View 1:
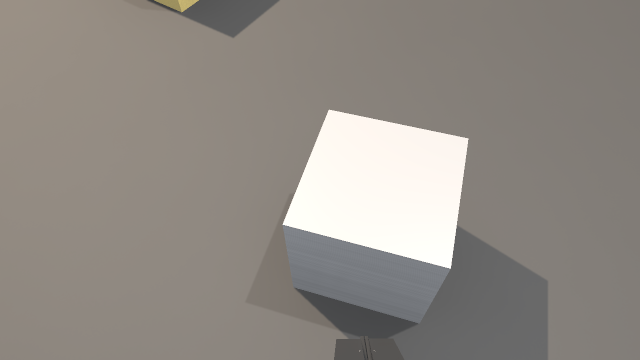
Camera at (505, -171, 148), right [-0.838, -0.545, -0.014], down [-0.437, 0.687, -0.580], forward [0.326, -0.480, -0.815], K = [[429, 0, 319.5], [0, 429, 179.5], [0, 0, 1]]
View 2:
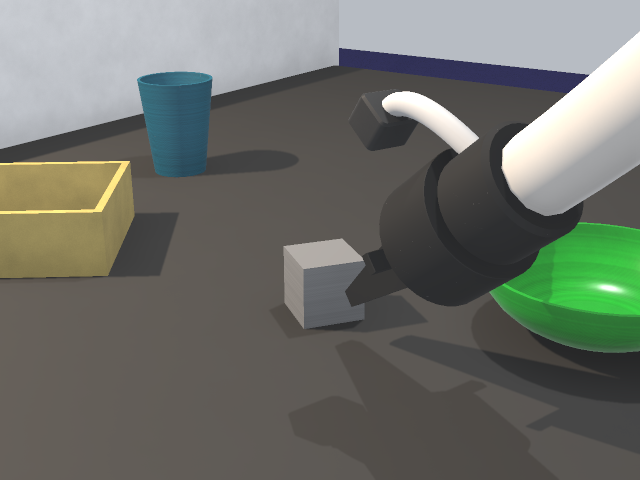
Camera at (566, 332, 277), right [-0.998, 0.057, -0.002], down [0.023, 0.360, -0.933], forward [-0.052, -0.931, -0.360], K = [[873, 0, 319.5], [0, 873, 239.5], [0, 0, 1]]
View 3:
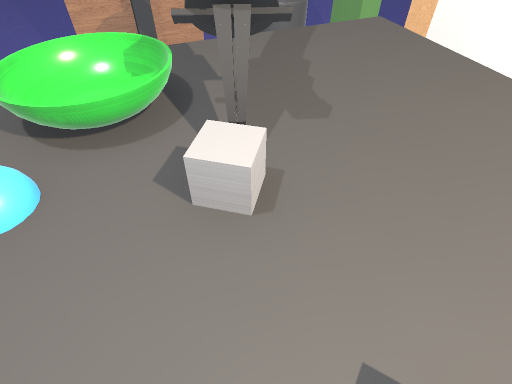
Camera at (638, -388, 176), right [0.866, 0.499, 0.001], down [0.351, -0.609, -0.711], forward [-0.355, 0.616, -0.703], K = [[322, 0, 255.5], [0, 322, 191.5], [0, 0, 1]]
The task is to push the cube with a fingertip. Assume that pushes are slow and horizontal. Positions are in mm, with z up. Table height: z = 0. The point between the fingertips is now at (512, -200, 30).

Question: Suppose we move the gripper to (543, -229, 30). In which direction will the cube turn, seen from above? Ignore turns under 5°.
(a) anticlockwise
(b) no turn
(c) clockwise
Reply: c
